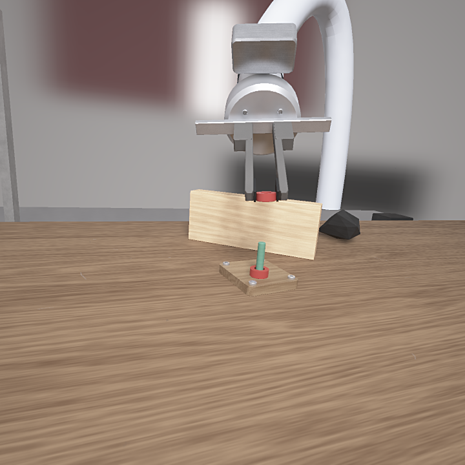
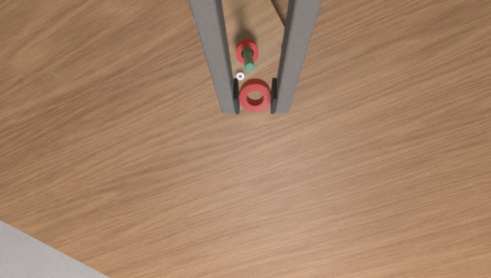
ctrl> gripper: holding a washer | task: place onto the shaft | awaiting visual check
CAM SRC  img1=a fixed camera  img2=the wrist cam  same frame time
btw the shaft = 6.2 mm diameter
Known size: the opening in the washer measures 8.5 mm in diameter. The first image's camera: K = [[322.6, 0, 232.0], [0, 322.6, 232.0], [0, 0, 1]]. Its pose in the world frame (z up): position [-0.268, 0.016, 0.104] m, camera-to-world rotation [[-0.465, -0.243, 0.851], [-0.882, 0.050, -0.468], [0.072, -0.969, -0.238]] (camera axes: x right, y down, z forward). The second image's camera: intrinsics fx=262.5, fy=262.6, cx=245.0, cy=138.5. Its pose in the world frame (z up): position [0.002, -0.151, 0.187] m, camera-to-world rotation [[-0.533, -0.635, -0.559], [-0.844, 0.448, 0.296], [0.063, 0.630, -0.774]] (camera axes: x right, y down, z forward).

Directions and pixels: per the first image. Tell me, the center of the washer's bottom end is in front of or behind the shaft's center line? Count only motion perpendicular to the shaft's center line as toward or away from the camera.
behind

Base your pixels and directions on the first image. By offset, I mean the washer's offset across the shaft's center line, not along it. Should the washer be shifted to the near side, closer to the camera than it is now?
Yes
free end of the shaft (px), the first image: (262, 242)
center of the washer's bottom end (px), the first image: (266, 200)
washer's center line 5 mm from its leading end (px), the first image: (266, 194)
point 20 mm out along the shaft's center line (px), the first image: (264, 217)
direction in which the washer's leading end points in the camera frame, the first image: [0.02, 0.97, 0.24]
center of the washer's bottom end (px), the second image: (255, 92)
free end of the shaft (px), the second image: (249, 67)
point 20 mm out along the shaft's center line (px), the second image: (252, 82)
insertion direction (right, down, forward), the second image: [-0.06, -0.63, 0.77]
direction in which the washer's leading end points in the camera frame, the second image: [0.03, -0.63, 0.77]
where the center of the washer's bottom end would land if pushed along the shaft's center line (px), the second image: (250, 64)
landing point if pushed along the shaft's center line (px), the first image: (262, 241)
